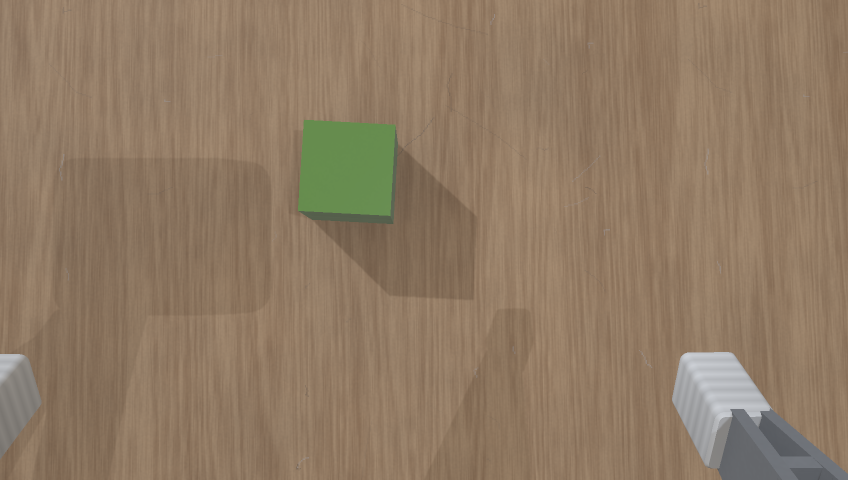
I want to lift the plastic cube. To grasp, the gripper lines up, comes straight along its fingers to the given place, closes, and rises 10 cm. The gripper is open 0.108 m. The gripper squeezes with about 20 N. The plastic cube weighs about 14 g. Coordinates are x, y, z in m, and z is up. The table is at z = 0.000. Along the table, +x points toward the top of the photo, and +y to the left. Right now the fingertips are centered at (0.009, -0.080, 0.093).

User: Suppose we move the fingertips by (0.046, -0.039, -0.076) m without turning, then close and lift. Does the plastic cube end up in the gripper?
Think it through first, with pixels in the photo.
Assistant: Open fingertips: (327, 177) and (707, 177)
Their height above the table: 0.018 m
Way in: a finger hits the plastic cube at (298, 207).
Answer: No.
